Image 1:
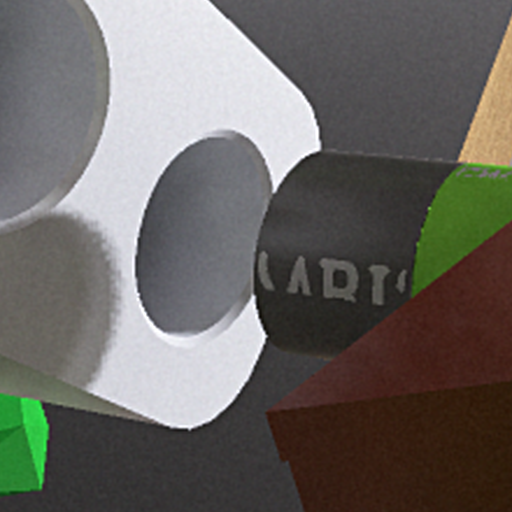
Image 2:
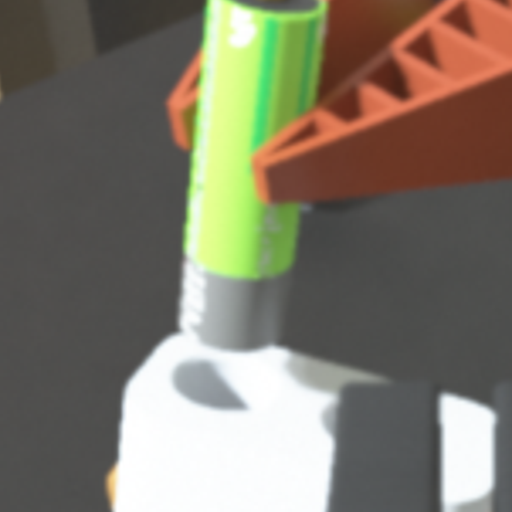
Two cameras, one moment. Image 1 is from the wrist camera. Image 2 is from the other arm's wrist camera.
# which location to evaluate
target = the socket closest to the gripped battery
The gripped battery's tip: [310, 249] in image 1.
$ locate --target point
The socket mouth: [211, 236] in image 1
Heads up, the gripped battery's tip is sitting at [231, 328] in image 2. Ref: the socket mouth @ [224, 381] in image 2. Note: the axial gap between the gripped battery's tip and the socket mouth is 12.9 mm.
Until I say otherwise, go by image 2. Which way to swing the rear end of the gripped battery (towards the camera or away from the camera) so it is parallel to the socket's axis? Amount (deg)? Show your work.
Tip at [231, 328]
50 mm back along its center line: [257, 99]
If it were straight, that would be at [259, 99]
The difference has a component of 0.6 px towards the camera
At about 1.96 px/mm, that's 0.6 / 1.96 = 0.3 mm
Its rear end leans asin(0.3 / 50) = 0° that way
Answer: 0 degrees
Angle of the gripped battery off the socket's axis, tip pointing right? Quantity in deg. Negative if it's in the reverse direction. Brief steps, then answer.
Tip at [231, 328]
50 mm back along its center line: [257, 99]
If it were straight, that would be at [259, 99]
The difference has a component of 1.9 px left
At about 5.38 px/mm, that's 1.9 / 5.38 = 0.4 mm
Its rear end leans asin(0.4 / 50) = 0° that way
Answer: 0
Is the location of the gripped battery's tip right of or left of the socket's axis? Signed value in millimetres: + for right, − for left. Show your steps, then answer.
Tip at [231, 328], socket at [224, 381]
Gap along the axis ≈ 12.9 mm
Pushed straight in, it lands at [224, 381]
Its miss has a component of 0.3 px right
Scale that way ≈ 4.82 px/mm
Offset = 0.3 / 4.82 = 0.1 mm
Answer: 0.1
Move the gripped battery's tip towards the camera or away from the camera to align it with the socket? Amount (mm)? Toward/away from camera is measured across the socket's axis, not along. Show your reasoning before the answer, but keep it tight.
Image 2: tip at [231, 328], socket at [224, 381]
Image 1: tip at [310, 249], socket at [211, 236]
Let g be the gap along the axis, d the offset away from image 2's camera, and s the offset to the right in image 2
s ≈ 0.1 mm
In image 2 it looks 11.0 mm out along the axis: 0.85 g + 0.52 d = 11.0
In image 1 it looks 0.1 mm across the axis (down is positive): 1.0 d = 0.1
Solving: g = 12.9 mm, d = 0.1 mm
Answer: 0.1 mm towards
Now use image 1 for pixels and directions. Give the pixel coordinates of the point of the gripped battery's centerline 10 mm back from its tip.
[394, 259]
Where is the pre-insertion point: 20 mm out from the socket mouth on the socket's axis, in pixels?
[369, 256]
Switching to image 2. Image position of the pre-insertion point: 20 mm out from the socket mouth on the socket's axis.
[234, 298]
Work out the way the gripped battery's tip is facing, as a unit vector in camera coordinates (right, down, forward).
[-0.18, 0.83, 0.54]
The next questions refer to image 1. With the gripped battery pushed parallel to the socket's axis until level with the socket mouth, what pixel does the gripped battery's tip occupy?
[210, 236]
